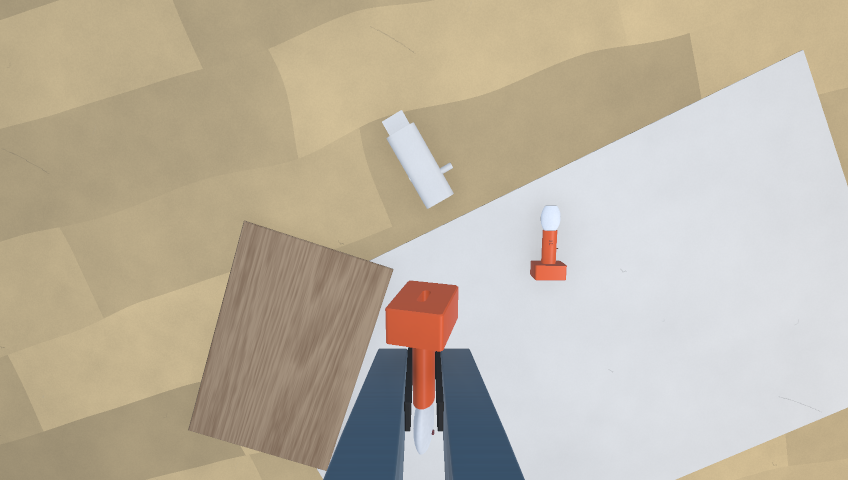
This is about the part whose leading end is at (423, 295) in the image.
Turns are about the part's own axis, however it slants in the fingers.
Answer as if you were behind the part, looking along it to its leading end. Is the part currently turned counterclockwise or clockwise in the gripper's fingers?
counterclockwise
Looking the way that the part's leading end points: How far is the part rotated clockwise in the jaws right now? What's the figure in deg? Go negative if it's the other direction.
-15
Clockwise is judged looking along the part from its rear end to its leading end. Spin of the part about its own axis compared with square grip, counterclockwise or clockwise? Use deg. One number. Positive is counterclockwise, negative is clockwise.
15
